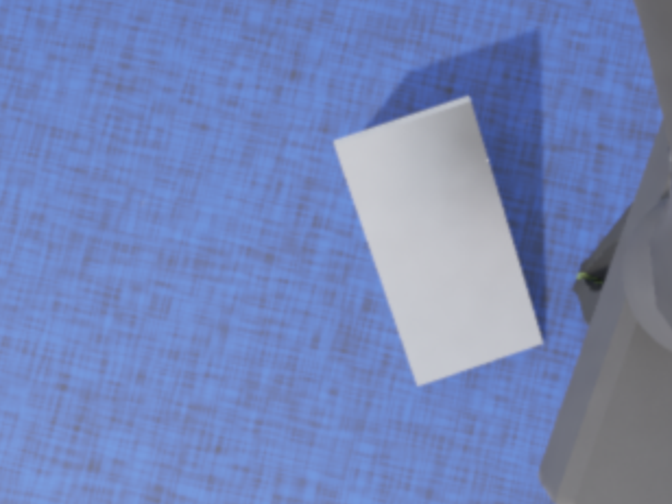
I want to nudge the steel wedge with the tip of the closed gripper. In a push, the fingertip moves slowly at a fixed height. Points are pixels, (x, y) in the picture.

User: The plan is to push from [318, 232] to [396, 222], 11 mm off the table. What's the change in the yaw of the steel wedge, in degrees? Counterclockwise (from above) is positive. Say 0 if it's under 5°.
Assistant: 0
